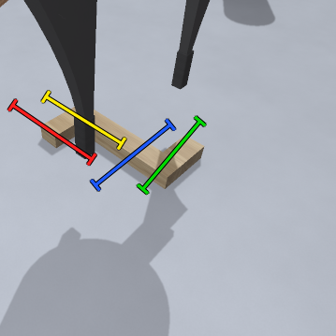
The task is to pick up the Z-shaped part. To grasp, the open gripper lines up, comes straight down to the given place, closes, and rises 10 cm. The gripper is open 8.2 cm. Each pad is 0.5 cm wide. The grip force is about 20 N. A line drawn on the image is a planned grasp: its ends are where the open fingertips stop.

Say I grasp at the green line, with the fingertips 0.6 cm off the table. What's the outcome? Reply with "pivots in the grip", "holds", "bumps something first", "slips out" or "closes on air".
holds
